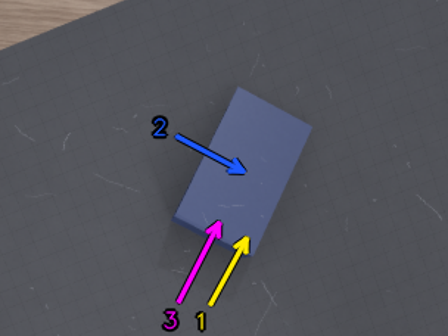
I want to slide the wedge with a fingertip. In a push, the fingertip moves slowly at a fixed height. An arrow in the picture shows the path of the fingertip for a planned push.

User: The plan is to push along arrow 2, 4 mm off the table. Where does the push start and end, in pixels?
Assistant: From (177, 136) to (242, 171)

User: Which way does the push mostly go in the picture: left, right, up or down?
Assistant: right

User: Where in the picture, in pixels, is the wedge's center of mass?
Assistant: (234, 189)

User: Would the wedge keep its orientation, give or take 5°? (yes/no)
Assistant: no
